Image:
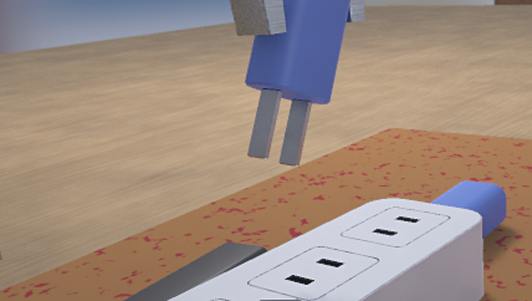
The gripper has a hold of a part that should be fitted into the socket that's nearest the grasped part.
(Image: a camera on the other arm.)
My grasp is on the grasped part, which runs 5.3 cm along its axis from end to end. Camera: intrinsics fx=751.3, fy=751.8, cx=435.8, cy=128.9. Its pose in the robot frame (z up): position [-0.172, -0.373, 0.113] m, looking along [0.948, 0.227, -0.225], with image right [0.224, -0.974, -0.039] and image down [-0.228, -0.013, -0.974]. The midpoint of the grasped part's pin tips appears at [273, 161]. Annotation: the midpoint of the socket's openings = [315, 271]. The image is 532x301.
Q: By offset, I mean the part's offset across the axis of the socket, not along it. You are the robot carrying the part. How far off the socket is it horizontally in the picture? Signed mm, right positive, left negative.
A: -8.7 mm
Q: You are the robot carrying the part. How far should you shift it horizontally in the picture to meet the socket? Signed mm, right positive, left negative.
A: +8.7 mm
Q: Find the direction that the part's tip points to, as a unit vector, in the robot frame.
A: [-0.38, 0.14, -0.92]
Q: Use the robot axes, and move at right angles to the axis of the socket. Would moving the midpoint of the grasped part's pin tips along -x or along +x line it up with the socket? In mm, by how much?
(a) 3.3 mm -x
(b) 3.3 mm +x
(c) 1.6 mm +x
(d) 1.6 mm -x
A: a
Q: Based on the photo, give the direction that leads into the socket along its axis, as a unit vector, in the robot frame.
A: [0.00, 0.00, -1.00]
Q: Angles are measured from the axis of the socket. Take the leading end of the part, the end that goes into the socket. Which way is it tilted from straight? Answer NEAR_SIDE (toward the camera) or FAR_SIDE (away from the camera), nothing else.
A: NEAR_SIDE
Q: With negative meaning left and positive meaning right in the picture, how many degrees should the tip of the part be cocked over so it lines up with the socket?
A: 16°
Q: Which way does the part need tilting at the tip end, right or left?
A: Right
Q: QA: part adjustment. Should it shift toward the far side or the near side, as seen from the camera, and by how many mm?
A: Near side, 7.7 mm
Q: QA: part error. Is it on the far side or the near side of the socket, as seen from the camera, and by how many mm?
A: Far side, 7.7 mm
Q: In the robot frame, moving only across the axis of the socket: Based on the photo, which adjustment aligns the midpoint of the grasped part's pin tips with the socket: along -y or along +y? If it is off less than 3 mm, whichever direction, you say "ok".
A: -y
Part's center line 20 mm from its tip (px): [288, 91]
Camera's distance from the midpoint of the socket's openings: 21.4 cm
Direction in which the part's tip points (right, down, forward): [-0.18, 0.98, -0.12]
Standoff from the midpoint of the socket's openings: 30.1 mm
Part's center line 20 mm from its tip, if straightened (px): [266, 89]
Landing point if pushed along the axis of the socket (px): [282, 264]
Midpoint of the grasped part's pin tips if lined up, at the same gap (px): [306, 166]
